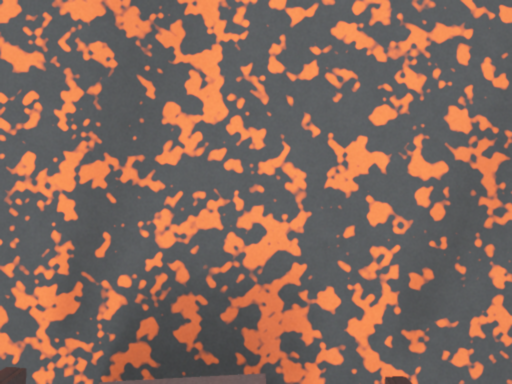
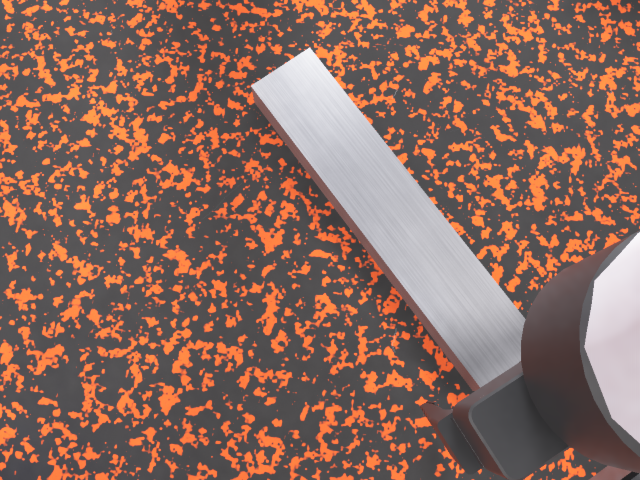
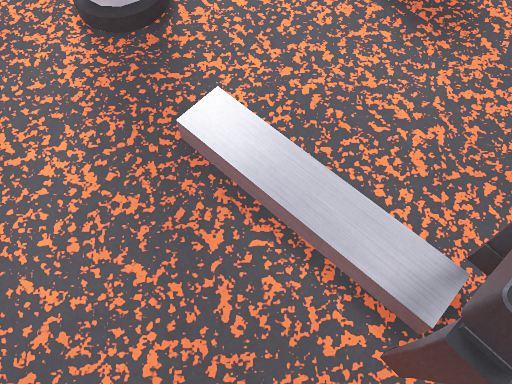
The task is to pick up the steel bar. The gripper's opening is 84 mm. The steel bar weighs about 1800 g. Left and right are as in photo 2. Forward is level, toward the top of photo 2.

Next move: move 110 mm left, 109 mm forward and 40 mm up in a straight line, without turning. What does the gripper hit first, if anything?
Nothing
